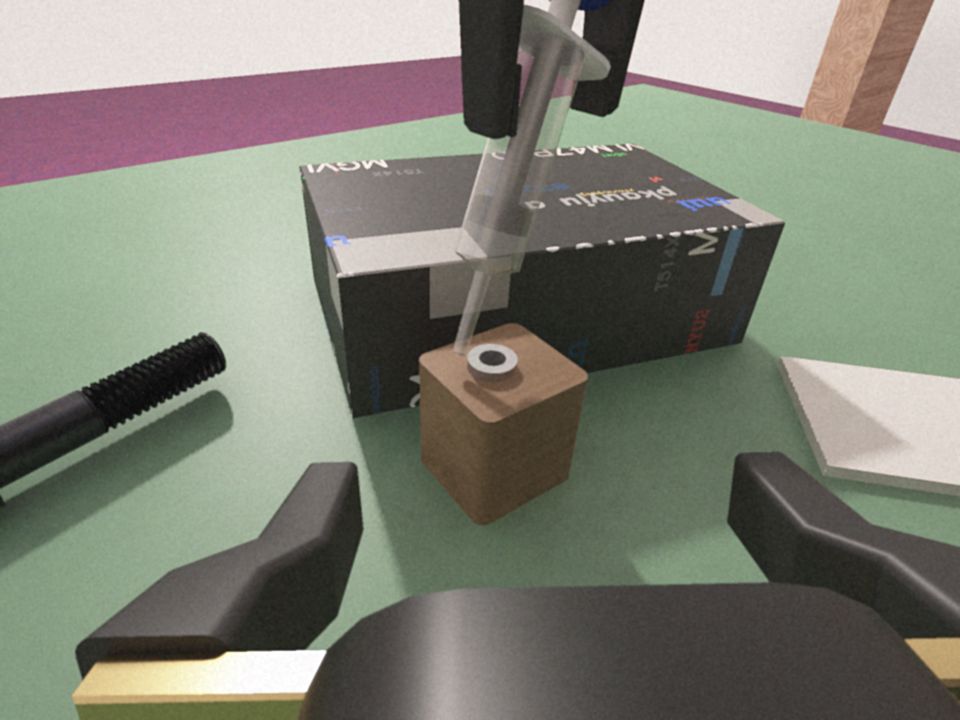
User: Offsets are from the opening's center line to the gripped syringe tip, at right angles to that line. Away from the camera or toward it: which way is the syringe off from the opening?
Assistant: toward
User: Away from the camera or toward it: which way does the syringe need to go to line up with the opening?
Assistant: away
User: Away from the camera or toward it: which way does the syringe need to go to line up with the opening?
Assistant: away
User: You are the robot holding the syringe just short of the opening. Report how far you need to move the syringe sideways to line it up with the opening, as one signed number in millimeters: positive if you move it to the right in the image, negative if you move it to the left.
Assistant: +8.9 mm
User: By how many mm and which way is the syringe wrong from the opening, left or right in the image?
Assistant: 8.9 mm left
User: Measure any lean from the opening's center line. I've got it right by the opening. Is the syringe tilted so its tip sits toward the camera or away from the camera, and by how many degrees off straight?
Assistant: Tip toward the camera, 29°
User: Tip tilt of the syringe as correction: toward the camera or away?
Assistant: As correction, the tip should be tilted 29° away from the camera.
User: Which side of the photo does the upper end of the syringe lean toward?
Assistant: The right.
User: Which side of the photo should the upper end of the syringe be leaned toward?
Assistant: The left.
